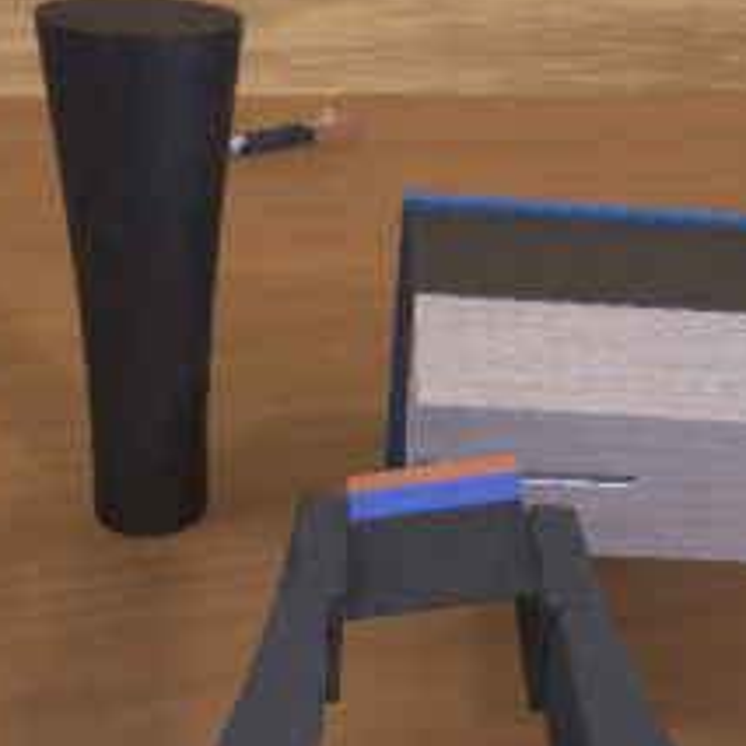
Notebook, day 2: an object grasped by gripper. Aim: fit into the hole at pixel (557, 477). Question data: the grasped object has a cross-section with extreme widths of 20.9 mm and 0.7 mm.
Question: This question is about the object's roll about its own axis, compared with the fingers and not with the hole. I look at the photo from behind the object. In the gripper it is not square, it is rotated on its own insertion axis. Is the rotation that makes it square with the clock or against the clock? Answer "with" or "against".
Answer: with
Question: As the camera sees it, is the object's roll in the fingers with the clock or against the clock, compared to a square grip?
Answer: against the clock
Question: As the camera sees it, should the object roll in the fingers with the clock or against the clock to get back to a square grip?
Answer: with the clock
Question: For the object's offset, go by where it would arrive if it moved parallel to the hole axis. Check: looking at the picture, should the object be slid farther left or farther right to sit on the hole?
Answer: Farther right
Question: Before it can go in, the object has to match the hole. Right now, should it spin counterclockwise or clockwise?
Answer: clockwise
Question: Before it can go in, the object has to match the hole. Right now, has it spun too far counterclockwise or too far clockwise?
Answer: counterclockwise
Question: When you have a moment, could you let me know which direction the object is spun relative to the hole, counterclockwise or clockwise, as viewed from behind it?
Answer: Counterclockwise
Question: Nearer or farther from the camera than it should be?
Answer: nearer
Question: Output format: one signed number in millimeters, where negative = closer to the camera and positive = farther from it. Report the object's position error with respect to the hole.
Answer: -11
